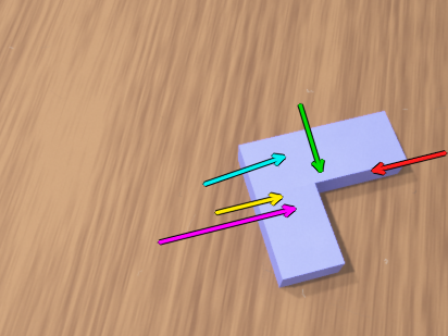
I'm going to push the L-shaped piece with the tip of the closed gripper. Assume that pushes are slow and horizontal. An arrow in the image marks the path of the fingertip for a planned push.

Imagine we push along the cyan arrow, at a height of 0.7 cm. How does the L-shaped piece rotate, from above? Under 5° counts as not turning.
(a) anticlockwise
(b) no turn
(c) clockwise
c
